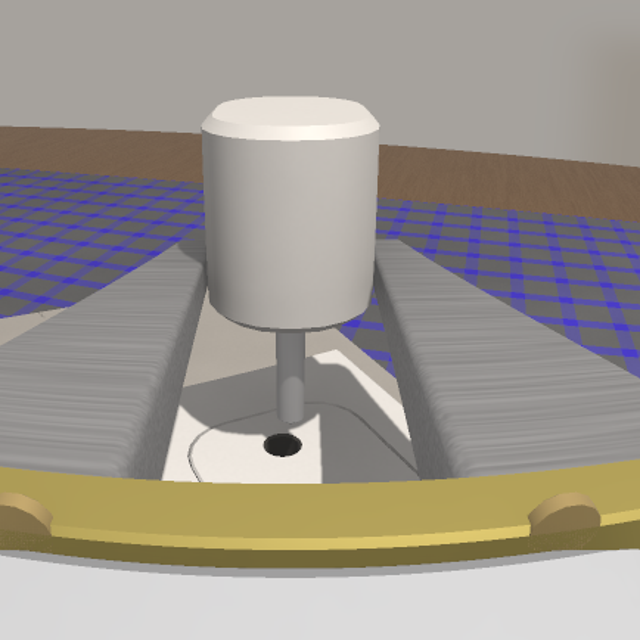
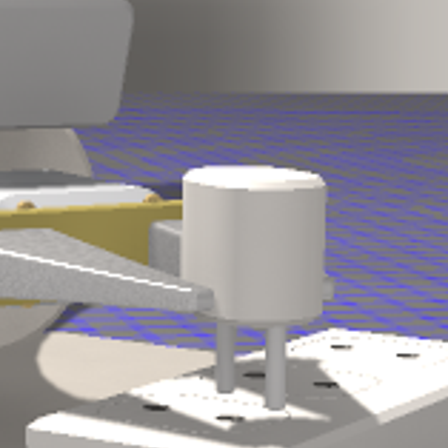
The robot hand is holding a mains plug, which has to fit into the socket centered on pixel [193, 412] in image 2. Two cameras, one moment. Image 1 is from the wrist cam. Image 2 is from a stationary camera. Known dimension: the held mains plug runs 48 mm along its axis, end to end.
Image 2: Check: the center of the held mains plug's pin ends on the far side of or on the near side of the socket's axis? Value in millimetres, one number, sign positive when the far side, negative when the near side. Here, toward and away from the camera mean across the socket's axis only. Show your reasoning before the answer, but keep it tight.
Image 2: tip at [249, 400], socket at [193, 412]
Image 1: tip at [290, 385], socket at [309, 477]
Let g be the gap along the axis, d the offset away from image 2's camera, and s the offset to the right in image 2
s ≈ 12.1 mm
In image 2 it looks 2.8 mm out along the axis: 0.98 g + 0.22 d = 2.8
In image 1 it looks 16.0 mm out along the axis: 0.75 g - 0.56 d + 0.34 s = 16.0
Solving: g = 5.9 mm, d = -13.4 mm
Answer: -13.4
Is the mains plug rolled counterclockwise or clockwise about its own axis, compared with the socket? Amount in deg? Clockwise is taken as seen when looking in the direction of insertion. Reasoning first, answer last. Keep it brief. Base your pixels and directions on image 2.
Across its tip, its midline runs from [241, 401] to [257, 399]
Matched to the socket, that would run from [244, 402] to [254, 398]
So it's rolled about 26° clockwise
Answer: 26 degrees clockwise
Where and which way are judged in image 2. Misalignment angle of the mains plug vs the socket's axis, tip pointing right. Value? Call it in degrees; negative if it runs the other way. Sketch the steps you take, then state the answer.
Tip at [249, 400]
30 mm back along its center line: [252, 259]
If it were straight, that would be at [252, 259]
The difference has a component of 0.0 px right
At about 4.8 px/mm, that's 0.0 / 4.8 = 0.0 mm
Its rear end leans asin(0.0 / 30) = 0° that way
Answer: 0
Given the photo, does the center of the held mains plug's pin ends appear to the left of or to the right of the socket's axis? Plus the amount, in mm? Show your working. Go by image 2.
Tip at [249, 400], socket at [193, 412]
Gap along the axis ≈ 5.8 mm
Pushed straight in, it lands at [248, 427]
Its miss has a component of 56.0 px right
Scale that way ≈ 4.62 px/mm
Offset = 56.0 / 4.62 = 12.1 mm
Answer: 12.1 mm right
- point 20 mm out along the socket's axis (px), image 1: [311, 370]
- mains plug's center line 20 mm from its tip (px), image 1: [290, 281]
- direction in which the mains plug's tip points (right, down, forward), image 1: [0.00, 0.95, 0.31]
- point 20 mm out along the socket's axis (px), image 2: [194, 322]
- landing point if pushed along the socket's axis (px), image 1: [290, 413]
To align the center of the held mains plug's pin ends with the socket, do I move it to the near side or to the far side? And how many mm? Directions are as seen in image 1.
17.8 mm to the near side
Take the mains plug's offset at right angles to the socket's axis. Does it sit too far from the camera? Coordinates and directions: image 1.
Yes.
